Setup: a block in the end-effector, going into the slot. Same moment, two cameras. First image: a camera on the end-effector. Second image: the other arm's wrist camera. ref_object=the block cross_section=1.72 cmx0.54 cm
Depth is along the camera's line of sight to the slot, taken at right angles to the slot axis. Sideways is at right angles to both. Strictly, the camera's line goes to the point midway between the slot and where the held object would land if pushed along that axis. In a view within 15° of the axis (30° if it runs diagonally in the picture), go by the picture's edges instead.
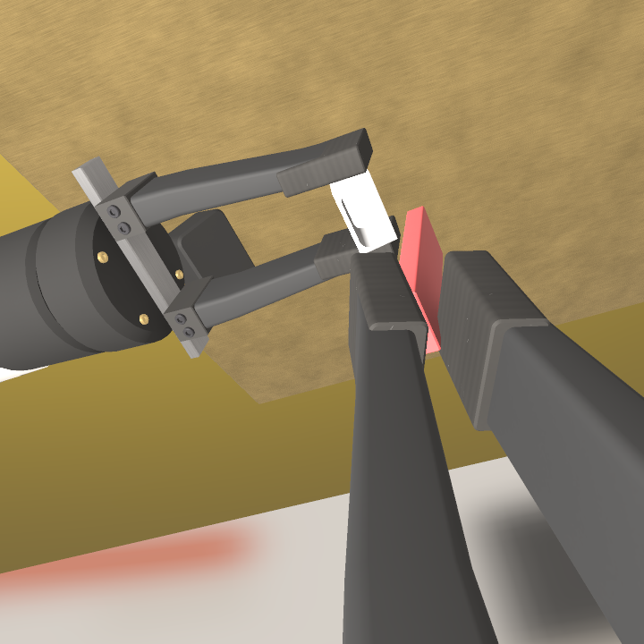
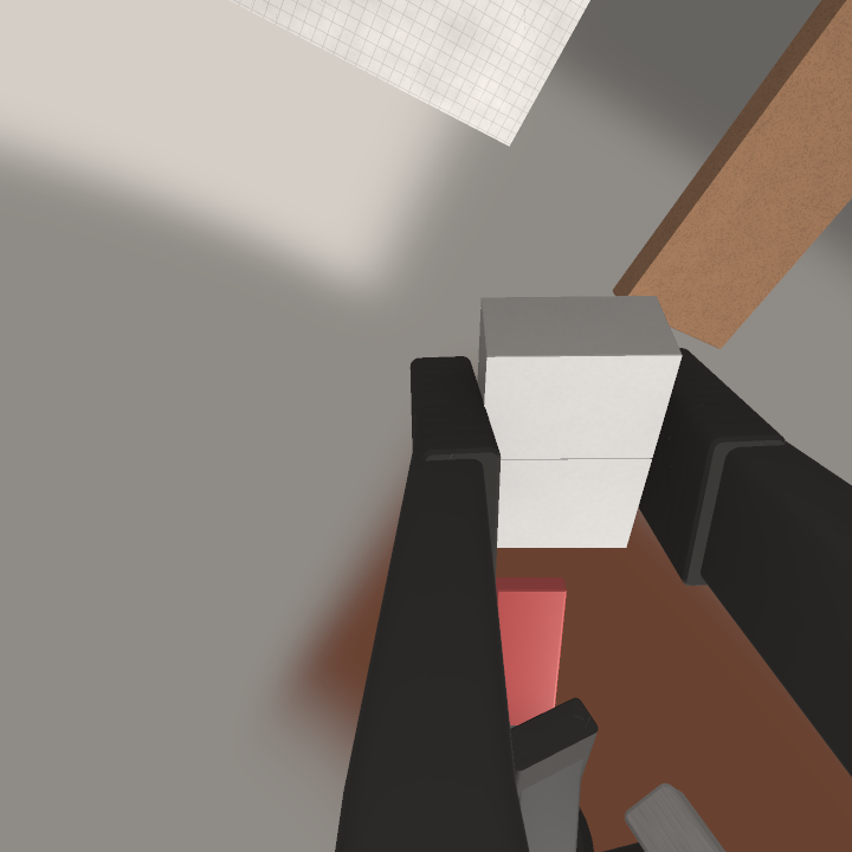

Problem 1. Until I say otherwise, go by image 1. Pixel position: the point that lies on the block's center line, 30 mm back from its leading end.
(421,284)

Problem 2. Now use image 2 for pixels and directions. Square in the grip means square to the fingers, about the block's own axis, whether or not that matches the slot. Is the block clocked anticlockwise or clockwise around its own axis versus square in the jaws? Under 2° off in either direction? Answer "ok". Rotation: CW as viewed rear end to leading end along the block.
Anticlockwise

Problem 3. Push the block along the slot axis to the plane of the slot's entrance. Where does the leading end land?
(548,462)

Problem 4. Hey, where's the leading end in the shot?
(530,583)

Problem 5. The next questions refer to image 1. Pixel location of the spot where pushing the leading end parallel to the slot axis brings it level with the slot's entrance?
(399,194)

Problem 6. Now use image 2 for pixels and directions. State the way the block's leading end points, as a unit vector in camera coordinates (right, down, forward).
[-0.02, -0.88, -0.47]

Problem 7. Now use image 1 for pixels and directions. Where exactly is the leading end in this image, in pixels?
(425,233)

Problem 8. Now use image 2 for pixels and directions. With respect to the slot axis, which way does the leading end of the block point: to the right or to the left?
Left

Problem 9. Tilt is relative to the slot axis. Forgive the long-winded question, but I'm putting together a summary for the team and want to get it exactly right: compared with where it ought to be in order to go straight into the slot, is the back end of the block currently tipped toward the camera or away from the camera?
Toward

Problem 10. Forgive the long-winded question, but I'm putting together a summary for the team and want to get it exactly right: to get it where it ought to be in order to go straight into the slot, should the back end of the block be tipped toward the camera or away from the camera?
Away

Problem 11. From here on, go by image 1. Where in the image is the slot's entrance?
(365,217)

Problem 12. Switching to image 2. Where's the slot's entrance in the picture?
(546,516)

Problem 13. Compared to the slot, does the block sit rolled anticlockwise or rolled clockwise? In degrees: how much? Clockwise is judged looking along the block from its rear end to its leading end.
Anticlockwise, 1°

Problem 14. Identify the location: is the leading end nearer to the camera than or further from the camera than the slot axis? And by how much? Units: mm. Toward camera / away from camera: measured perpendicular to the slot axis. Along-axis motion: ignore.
Further, 15 mm

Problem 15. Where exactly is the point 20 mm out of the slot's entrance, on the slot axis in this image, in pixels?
(536,578)

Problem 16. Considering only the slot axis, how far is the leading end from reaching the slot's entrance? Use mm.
43 mm
